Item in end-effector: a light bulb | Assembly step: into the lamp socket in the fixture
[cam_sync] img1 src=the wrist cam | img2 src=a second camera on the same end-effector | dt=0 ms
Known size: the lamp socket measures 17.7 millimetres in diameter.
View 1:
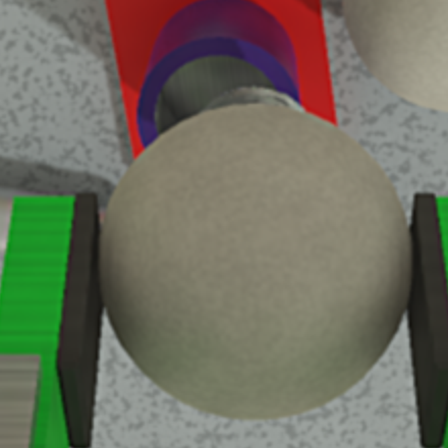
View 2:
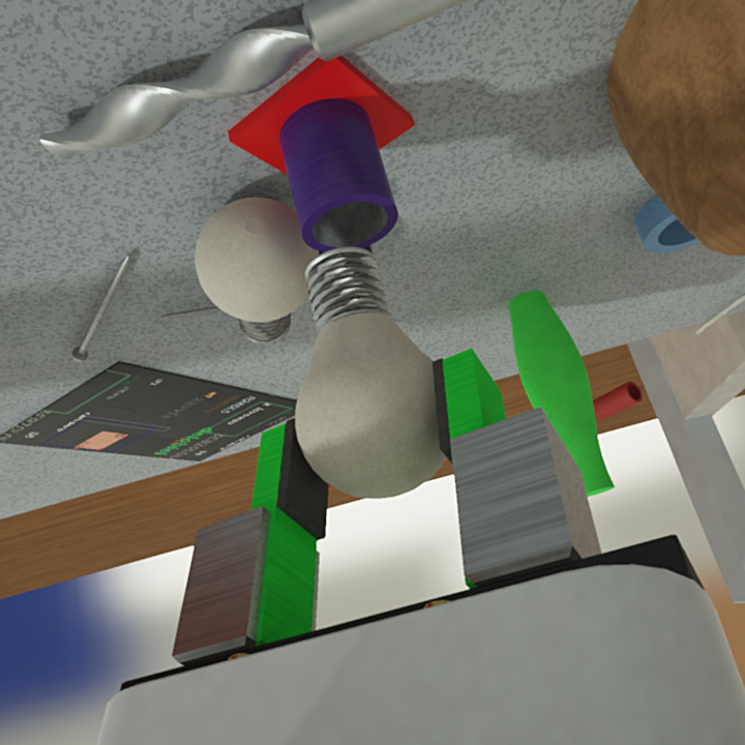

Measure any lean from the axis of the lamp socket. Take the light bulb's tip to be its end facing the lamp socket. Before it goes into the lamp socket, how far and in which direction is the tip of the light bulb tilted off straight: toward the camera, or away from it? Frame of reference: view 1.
1.5° toward the camera
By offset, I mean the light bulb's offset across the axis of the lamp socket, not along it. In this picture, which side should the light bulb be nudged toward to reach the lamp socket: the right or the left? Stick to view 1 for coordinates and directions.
It should be nudged toward the left.
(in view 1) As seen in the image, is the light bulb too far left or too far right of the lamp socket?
Too far right
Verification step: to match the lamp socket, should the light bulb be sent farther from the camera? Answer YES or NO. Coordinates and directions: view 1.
NO
